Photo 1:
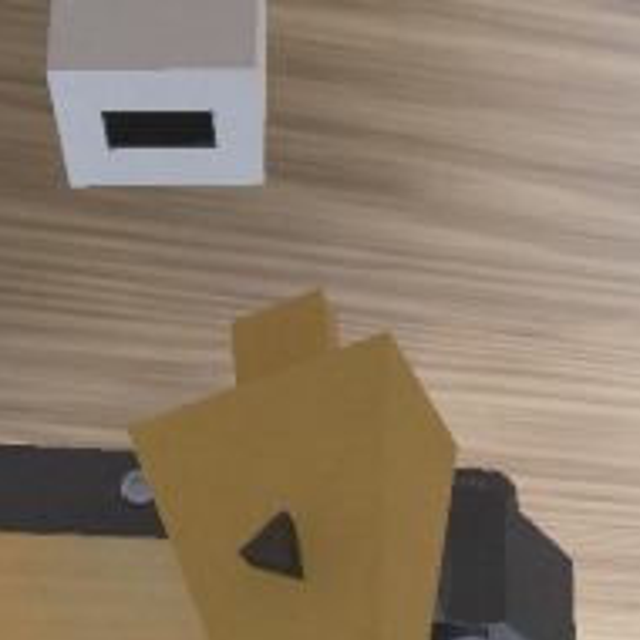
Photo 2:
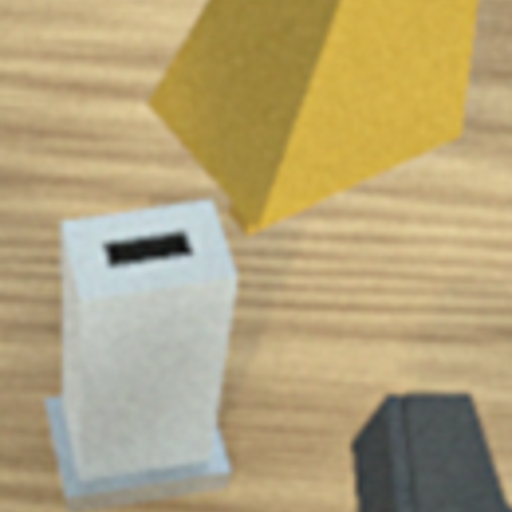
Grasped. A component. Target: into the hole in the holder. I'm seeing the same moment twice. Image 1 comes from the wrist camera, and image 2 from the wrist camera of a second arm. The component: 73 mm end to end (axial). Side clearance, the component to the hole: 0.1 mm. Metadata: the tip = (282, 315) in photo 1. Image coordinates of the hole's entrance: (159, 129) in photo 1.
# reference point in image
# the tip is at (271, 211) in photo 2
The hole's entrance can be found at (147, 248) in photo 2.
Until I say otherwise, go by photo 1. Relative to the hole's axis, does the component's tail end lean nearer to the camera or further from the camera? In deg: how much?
3 degrees further

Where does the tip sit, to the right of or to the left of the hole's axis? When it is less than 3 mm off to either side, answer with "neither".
right

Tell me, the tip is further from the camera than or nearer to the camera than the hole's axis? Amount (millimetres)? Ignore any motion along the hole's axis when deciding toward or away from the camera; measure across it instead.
7 mm further

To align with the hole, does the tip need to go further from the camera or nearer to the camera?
nearer

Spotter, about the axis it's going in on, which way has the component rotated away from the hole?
Counterclockwise

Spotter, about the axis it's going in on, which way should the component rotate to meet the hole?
Clockwise
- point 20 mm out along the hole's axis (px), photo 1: (151, 308)
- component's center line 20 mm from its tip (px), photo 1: (304, 507)
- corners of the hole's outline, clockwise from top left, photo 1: (103, 113), (210, 112), (214, 145), (109, 146)
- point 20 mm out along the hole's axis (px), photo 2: (156, 115)
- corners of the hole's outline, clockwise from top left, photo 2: (104, 243), (184, 231), (191, 253), (110, 266)
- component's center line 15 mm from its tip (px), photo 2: (309, 103)
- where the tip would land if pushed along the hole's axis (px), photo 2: (257, 291)
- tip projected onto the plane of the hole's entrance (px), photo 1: (283, 207)

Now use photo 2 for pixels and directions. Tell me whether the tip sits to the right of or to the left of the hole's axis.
right

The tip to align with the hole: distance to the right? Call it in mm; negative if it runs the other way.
-13
